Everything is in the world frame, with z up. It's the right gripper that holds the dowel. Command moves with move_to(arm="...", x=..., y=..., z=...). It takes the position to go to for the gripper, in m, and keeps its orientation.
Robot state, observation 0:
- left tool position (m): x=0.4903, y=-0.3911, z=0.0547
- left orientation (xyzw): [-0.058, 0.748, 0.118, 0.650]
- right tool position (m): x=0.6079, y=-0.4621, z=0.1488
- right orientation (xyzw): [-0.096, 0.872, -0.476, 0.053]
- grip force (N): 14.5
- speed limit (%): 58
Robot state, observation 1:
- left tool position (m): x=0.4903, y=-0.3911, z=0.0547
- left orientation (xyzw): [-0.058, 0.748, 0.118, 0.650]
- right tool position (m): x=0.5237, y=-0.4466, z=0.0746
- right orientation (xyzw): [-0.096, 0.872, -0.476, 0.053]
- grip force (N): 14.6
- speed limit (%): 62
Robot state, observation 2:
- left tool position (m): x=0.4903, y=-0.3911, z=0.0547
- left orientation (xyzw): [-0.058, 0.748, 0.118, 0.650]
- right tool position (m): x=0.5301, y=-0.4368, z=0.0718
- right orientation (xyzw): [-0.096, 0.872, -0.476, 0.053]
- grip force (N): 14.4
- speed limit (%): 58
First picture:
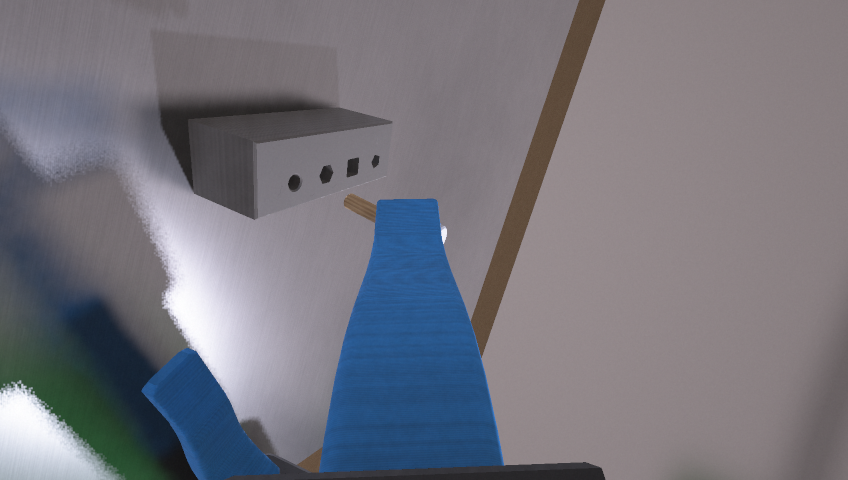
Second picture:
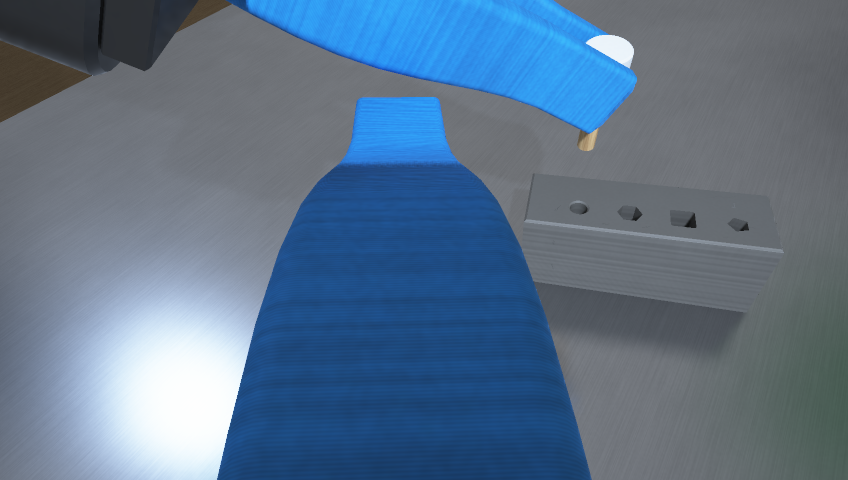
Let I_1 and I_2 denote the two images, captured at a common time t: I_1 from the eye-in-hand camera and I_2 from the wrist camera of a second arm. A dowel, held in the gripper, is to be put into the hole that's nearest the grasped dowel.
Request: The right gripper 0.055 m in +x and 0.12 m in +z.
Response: move_to(arm="right", x=0.5851, y=-0.4368, z=0.1918)
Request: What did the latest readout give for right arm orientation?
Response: [-0.096, 0.872, -0.476, 0.053]
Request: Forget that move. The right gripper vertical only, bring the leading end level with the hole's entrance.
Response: move_to(arm="right", x=0.5301, y=-0.4368, z=0.0495)
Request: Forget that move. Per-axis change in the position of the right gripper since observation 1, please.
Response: x=0.0064, y=0.0098, z=-0.0028
